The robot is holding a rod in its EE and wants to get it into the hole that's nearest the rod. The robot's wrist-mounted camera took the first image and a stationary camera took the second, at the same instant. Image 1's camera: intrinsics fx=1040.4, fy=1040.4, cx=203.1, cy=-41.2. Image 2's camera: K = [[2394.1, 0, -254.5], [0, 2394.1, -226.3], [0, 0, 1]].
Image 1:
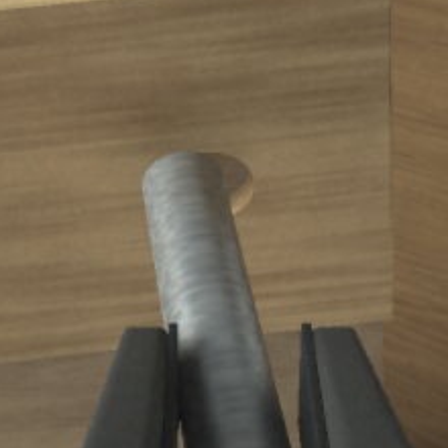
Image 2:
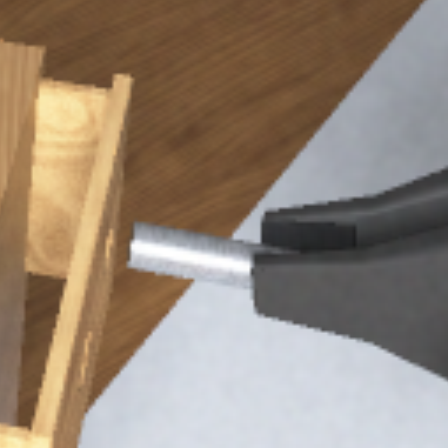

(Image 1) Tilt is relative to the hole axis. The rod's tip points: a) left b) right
a
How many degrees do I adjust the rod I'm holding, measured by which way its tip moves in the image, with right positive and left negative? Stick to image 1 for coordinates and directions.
6°
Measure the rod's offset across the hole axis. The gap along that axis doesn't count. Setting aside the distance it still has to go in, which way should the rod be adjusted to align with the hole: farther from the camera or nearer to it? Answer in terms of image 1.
Farther
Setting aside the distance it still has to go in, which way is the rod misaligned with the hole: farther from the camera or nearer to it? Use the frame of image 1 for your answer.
Nearer
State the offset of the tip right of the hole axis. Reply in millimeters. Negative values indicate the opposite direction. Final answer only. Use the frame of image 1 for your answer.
-3.8
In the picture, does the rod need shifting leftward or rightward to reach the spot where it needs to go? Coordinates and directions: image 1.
It needs shifting rightward.
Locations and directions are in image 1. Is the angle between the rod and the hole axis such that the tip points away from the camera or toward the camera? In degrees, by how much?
5° toward
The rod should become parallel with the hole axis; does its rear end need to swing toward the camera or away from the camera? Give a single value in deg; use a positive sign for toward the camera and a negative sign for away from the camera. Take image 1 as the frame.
5
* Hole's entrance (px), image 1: (210, 187)
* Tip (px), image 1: (182, 181)
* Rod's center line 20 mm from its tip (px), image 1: (207, 301)
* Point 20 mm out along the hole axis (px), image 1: (220, 293)
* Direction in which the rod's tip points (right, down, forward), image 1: [-0.16, -0.55, 0.82]
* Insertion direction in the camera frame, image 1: [-0.06, -0.48, 0.88]
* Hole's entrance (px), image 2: (107, 251)
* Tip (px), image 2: (130, 243)
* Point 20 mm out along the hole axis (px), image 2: (191, 266)
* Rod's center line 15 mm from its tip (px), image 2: (193, 255)
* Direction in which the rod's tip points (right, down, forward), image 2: [-0.98, -0.17, 0.10]
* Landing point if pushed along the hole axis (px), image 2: (107, 240)
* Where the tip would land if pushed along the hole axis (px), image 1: (181, 155)
